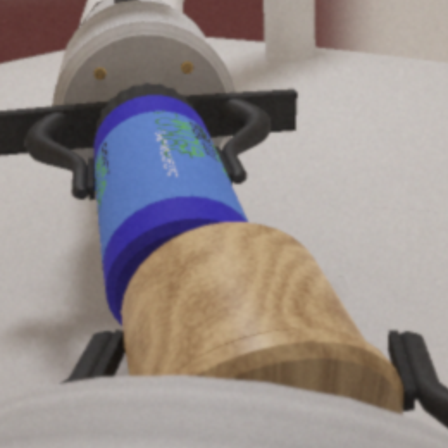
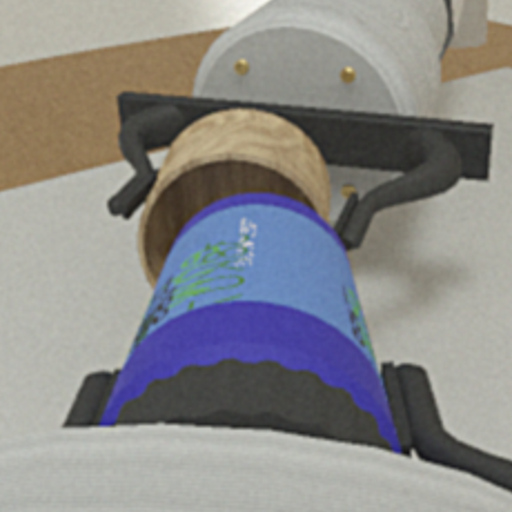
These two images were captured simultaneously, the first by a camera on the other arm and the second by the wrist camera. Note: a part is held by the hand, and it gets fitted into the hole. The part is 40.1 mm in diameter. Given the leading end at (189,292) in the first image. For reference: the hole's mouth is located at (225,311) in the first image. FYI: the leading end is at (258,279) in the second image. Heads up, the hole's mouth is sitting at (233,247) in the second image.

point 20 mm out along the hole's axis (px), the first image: (208,261)
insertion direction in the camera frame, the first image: [0.33, 0.40, -0.86]
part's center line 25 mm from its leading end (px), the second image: (255,326)
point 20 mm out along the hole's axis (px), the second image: (226,284)
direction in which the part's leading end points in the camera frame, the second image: [-0.07, -0.17, 0.98]
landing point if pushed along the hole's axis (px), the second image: (260,257)
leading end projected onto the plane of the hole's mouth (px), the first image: (198,325)

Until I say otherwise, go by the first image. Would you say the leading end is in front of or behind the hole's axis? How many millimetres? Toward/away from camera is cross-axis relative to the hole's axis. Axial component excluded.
1.6 mm behind

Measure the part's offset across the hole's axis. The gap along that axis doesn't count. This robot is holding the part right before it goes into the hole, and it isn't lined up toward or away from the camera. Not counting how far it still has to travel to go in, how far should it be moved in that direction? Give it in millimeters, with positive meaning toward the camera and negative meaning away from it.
+1.6 mm

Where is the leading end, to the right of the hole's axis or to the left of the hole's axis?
left

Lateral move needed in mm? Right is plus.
6.6 mm

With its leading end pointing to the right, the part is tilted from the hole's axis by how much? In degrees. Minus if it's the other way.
0

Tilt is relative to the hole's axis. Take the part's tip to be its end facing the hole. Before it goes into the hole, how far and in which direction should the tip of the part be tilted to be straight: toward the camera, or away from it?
4° toward the camera
